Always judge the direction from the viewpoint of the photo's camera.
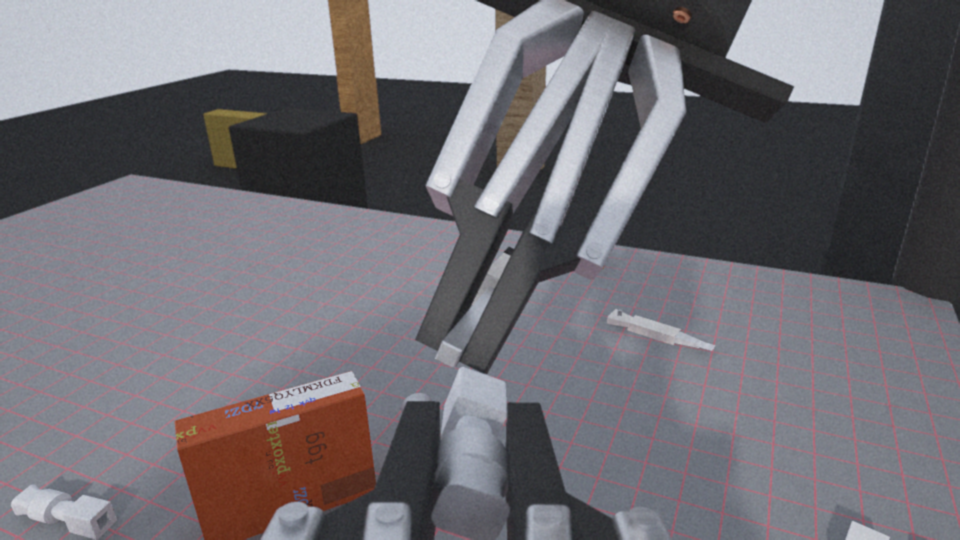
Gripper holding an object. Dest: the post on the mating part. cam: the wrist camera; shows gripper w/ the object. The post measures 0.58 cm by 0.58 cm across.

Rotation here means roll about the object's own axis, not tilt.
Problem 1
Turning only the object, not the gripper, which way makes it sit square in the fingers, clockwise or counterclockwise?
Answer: Counterclockwise
